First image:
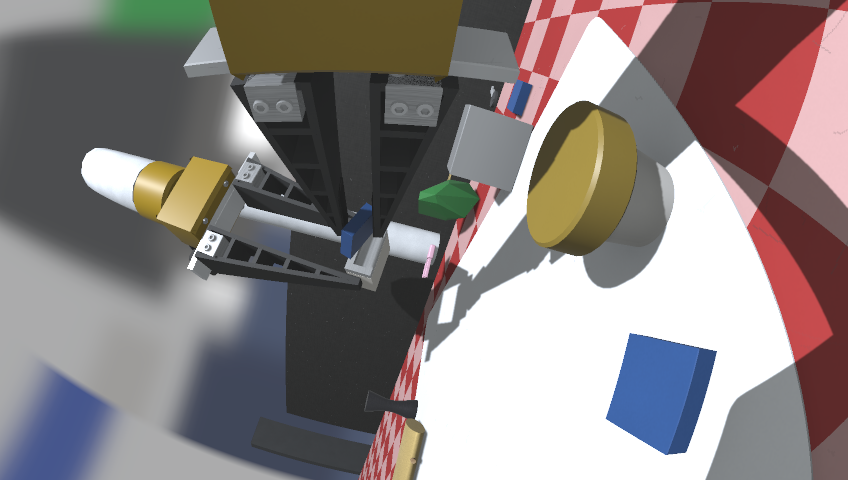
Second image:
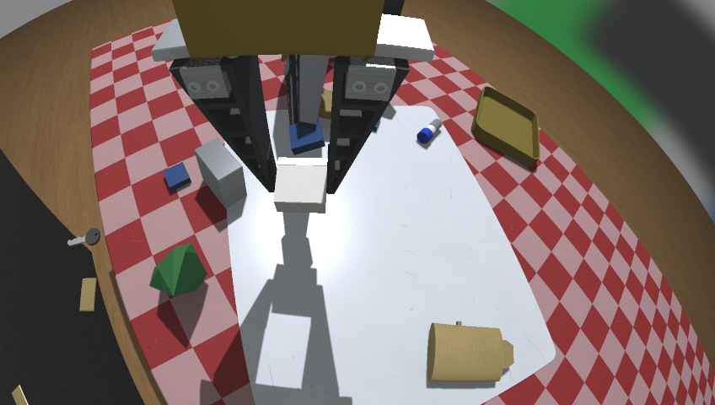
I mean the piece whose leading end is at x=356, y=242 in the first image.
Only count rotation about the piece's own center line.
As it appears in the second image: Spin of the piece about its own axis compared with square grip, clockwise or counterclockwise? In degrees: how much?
Counterclockwise, 30°
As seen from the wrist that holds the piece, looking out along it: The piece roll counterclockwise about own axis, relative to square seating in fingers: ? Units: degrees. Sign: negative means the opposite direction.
-30
